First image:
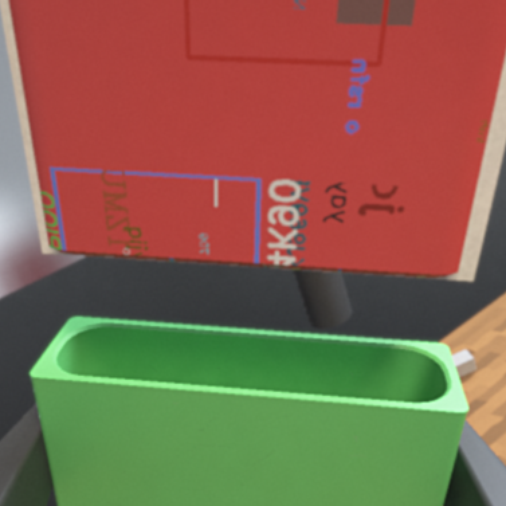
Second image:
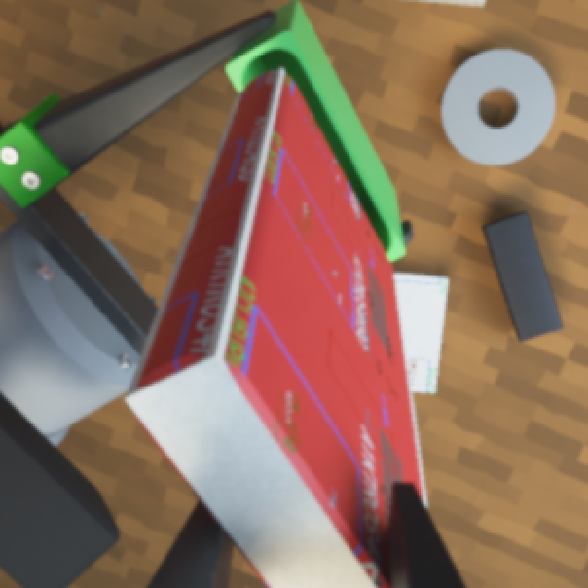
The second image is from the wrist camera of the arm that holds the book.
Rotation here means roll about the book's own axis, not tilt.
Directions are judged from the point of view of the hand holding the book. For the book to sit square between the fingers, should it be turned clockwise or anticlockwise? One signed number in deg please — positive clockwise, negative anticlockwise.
30
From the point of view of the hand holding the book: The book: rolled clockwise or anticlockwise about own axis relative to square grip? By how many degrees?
Anticlockwise, 30°
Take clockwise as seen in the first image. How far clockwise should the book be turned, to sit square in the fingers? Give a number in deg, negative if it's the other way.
30
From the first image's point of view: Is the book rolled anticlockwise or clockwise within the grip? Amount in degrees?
Anticlockwise, 30°
